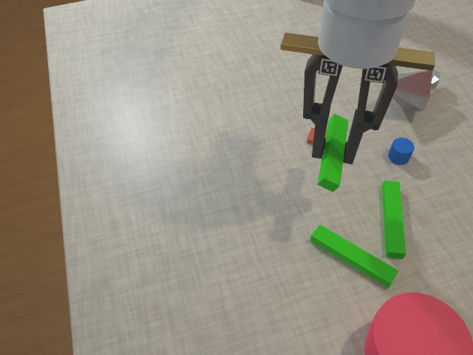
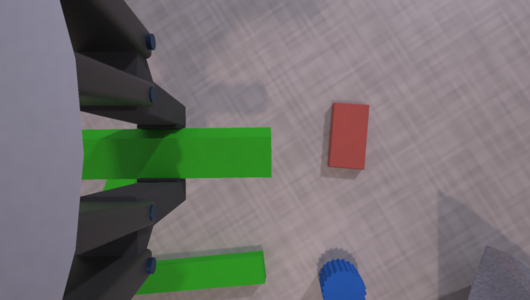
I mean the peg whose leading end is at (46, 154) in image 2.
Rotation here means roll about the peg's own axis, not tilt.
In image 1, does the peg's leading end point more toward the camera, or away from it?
Toward
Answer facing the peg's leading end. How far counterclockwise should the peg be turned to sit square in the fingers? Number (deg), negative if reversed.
23
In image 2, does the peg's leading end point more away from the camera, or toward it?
Away
